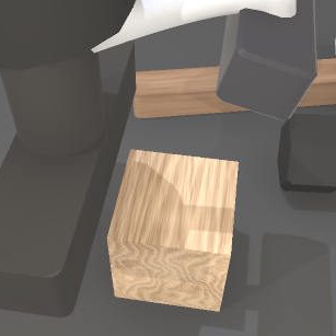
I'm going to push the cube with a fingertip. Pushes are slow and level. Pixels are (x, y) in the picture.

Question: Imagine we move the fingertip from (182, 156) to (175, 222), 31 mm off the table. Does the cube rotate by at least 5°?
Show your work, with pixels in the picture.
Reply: In the picture, it goes mostly down.
The center of mass is at (175, 230).
The push's line passes through the center of mass.
Pushing down, through the center of mass, slides it with almost no turn.
Answer: No
